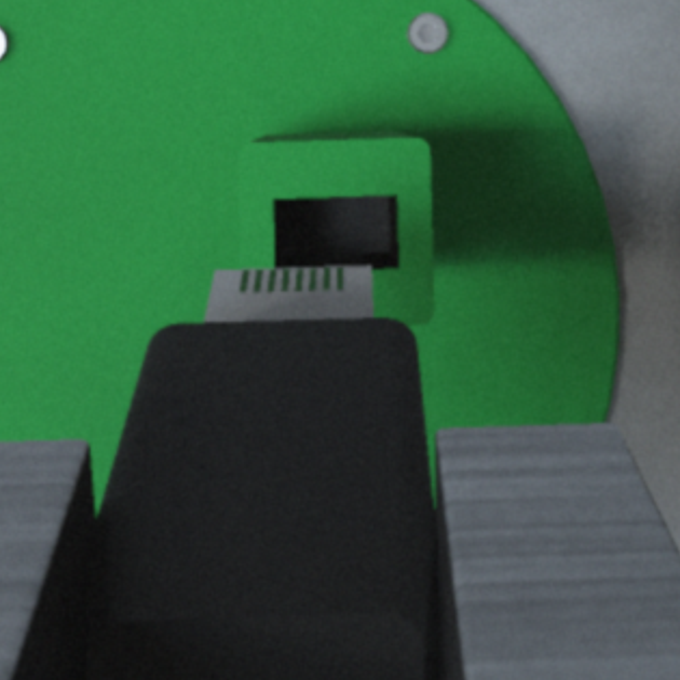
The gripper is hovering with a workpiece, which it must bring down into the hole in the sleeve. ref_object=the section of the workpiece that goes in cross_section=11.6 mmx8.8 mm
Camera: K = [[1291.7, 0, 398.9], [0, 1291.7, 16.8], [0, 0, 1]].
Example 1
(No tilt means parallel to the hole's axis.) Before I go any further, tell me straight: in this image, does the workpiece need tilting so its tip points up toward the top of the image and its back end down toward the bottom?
No
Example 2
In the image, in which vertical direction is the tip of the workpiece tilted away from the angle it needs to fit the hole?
Up
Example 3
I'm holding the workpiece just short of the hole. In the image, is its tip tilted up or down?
Up
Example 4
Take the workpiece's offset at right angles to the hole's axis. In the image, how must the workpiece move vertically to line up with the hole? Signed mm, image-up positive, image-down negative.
+3 mm
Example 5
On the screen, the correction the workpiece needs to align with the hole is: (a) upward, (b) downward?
(a) upward
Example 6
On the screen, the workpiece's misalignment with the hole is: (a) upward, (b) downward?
(b) downward
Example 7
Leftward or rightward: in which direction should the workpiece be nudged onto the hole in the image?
Rightward
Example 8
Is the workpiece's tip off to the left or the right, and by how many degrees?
The right, 2°
